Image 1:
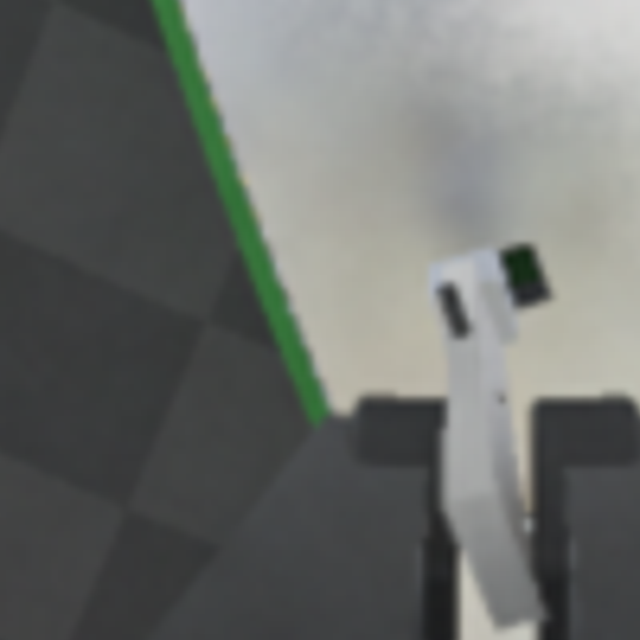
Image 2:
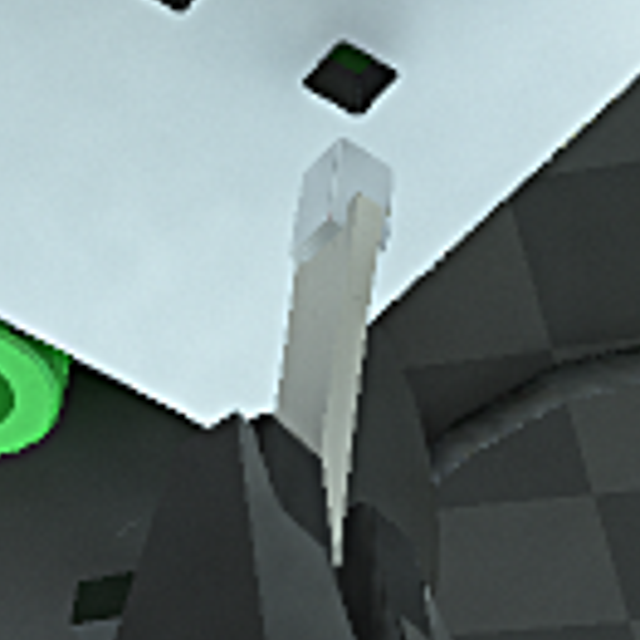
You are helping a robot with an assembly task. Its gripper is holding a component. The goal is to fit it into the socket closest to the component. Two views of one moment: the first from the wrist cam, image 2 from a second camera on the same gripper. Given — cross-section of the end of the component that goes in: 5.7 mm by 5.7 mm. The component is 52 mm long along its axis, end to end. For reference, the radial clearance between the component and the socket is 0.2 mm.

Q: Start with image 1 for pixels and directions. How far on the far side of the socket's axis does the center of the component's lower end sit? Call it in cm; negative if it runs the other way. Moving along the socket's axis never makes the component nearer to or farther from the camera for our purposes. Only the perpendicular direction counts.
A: -0.25

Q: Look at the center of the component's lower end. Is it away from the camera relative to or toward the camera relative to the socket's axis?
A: Toward

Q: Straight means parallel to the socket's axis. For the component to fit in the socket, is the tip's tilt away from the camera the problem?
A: Yes

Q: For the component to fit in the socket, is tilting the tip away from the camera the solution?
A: No
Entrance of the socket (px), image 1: (509, 280)
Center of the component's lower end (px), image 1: (470, 285)
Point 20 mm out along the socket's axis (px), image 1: (517, 370)
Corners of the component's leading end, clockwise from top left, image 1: (427, 264), (493, 245), (514, 305), (448, 323)
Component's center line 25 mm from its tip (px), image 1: (479, 386)
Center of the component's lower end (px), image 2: (349, 170)
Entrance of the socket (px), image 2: (350, 79)
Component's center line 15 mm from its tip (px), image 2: (329, 306)
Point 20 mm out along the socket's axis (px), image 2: (342, 244)
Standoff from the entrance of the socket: 0.71 cm
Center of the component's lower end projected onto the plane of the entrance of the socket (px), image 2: (351, 115)
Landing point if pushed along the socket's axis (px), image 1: (470, 257)

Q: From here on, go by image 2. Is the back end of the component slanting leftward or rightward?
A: It slants leftward.

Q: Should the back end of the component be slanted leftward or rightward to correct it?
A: It should be slanted rightward.

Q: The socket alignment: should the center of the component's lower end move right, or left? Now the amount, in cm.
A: 0.02 cm left

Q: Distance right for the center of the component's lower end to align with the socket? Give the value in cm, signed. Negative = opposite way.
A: -0.02
